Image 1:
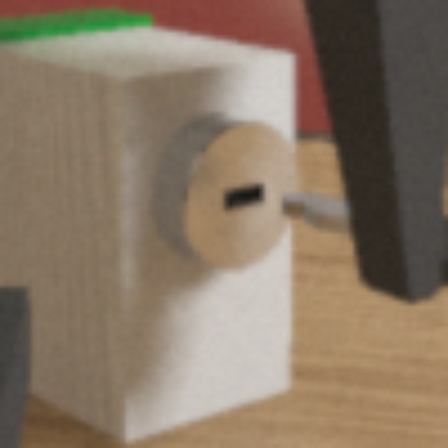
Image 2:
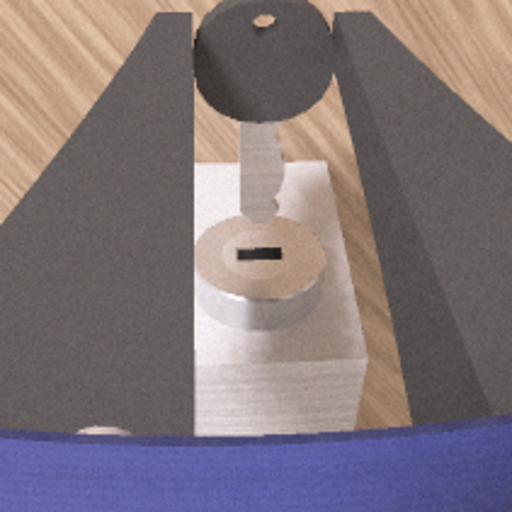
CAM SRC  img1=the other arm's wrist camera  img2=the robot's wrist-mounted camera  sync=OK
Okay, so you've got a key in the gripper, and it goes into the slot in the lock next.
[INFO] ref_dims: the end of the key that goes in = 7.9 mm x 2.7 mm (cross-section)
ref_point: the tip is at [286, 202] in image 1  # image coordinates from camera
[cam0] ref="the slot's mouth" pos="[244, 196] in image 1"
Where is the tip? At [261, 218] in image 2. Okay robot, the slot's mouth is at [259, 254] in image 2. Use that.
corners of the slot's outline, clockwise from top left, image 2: [235, 248], [281, 247], [282, 259], [236, 260]
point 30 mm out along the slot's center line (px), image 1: [380, 237]
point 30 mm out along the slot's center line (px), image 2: [265, 124]
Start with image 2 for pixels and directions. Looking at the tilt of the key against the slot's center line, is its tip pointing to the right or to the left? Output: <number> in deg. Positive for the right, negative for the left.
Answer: 1.2
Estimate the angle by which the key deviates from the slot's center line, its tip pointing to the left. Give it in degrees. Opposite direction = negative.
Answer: -1.2
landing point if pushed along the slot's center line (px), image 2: [259, 258]
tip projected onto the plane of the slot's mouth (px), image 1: [244, 190]
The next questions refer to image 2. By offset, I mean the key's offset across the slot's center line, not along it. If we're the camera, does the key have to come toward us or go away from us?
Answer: away from us
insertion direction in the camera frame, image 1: [-0.63, -0.14, 0.76]
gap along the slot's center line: 10 mm
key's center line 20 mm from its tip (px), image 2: [262, 128]
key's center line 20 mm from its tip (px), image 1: [382, 229]
